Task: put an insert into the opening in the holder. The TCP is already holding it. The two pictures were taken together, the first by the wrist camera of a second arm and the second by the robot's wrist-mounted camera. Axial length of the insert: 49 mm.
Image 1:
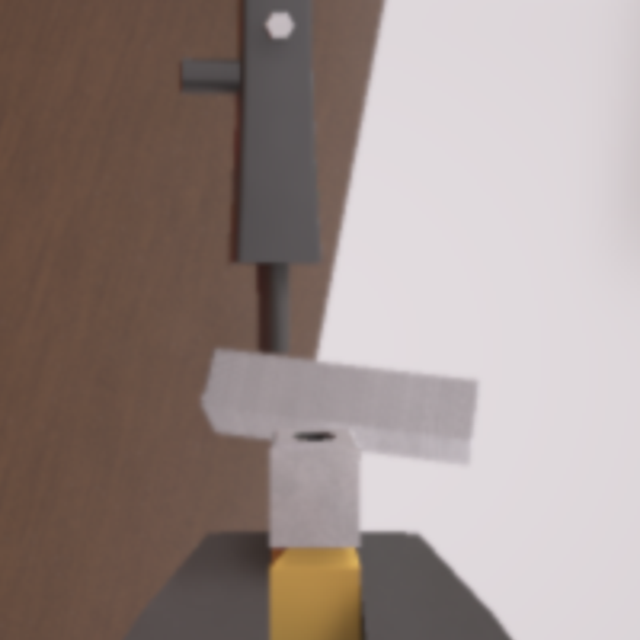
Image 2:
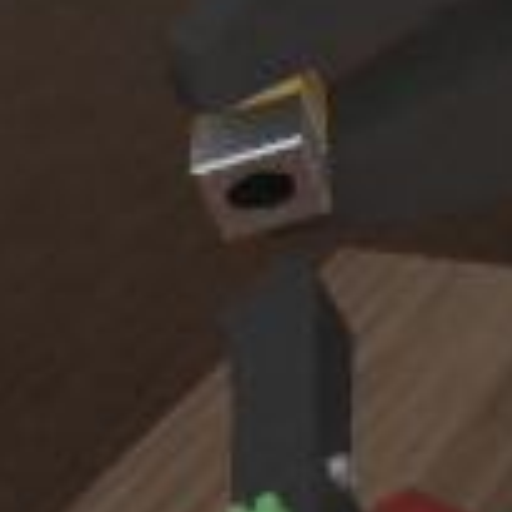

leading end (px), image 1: [273, 351]
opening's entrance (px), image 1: [314, 436]
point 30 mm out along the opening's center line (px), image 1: [314, 77]
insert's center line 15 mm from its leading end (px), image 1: [273, 170]
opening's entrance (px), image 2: [261, 192]
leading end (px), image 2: [288, 272]
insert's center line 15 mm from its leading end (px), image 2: [290, 388]
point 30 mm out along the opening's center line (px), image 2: [258, 424]
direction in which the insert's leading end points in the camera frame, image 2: [0.01, -0.53, 0.85]
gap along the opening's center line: 7.2 mm
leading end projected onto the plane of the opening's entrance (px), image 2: [288, 223]
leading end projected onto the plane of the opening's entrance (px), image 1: [273, 437]
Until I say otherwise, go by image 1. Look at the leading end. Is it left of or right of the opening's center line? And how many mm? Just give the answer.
3.4 mm left
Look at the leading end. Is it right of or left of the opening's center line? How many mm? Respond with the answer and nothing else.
3.4 mm left
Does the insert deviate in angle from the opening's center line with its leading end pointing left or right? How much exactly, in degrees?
0°
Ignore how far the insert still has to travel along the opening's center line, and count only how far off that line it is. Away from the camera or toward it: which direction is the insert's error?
Toward the camera.
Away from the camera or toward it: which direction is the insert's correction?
Away from the camera.
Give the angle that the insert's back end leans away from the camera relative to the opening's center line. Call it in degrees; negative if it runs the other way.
0
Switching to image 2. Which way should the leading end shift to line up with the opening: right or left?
left
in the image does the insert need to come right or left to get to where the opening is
left
